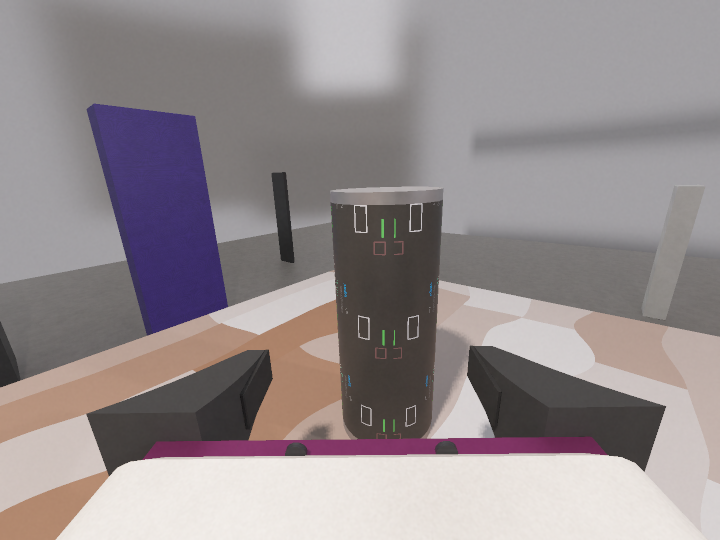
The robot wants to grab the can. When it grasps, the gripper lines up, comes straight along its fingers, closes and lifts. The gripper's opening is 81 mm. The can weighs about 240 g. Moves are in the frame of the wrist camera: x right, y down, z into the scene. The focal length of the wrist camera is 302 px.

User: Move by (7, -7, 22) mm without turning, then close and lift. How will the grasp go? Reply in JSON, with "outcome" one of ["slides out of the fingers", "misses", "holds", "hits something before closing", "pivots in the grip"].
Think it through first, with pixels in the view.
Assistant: Open fingertips: (298, 335) and (466, 332)
Their height above the table: 67 mm
Way in: clear.
The fingers overlap it by 8 mm from their tips.
They meet a corner or a slope.
That's too steep for friction to hold.
Answer: {"outcome": "slides out of the fingers"}

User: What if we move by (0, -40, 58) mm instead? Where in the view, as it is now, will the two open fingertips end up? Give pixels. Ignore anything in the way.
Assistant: (299, 267) and (433, 264)

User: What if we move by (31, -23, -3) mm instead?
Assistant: (344, 310) and (547, 305)

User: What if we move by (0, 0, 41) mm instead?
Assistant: (292, 340) and (441, 338)
